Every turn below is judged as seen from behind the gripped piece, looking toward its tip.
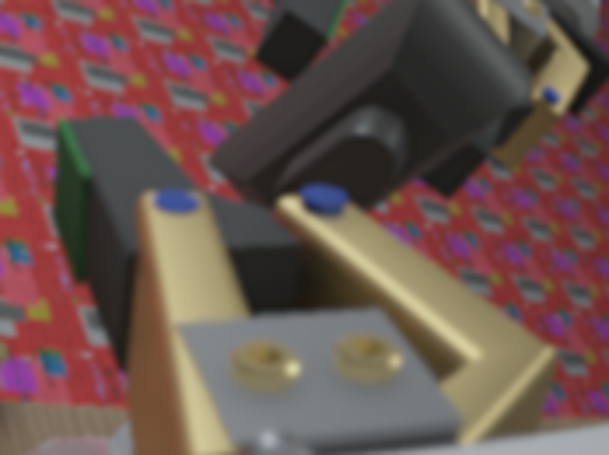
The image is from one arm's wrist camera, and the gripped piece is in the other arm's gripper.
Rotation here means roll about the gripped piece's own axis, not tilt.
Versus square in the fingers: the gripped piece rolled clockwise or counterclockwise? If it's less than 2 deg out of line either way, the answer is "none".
counterclockwise
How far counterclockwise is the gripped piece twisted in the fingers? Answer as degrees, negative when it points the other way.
+13
